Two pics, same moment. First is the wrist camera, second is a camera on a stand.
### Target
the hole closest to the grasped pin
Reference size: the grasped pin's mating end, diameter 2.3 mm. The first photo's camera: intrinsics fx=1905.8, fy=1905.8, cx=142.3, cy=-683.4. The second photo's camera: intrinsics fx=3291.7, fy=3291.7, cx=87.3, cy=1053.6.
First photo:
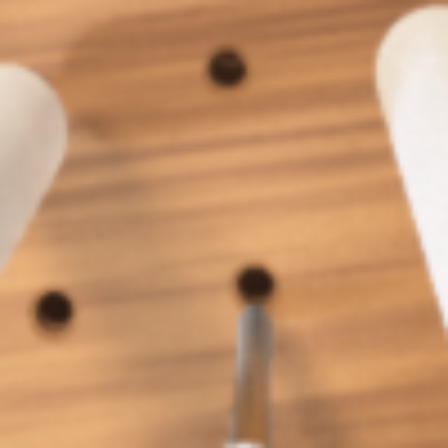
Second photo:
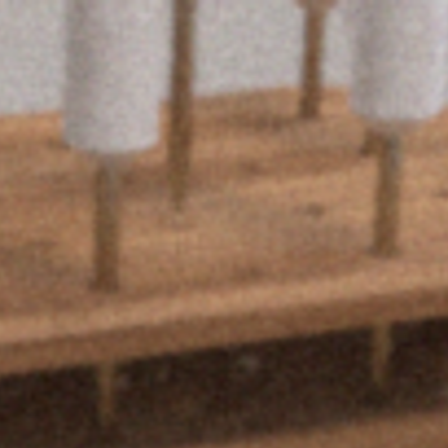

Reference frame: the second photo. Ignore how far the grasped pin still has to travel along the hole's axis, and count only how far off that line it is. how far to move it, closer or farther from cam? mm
closer, 1.1 mm
